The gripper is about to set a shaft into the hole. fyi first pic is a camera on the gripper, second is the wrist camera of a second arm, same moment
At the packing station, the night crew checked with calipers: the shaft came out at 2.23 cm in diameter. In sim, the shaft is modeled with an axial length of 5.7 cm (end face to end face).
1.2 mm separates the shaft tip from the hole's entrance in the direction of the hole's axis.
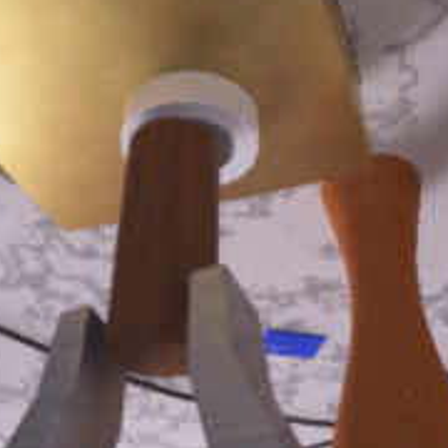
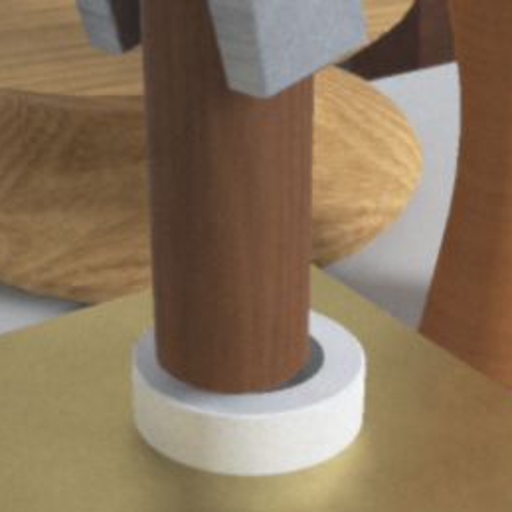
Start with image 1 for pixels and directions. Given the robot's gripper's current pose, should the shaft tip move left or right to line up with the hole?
right
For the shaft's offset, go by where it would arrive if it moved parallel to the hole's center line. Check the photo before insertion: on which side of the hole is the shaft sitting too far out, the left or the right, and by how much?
The left, 3.8 mm
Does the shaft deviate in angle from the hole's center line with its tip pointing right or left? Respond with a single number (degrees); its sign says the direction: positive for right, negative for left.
0
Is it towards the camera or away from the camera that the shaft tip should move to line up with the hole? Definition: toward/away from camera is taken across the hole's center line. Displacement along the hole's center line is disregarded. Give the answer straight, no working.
away
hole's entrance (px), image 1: (189, 148)
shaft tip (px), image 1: (175, 143)
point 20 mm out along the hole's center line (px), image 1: (186, 214)
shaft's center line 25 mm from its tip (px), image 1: (168, 228)
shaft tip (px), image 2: (232, 361)
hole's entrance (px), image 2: (248, 354)
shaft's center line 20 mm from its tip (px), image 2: (230, 234)
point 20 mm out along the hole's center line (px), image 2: (249, 229)
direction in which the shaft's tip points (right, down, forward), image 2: [-0.03, 0.80, 0.60]
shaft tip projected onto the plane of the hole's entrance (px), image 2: (232, 368)
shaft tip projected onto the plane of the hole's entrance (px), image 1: (175, 139)
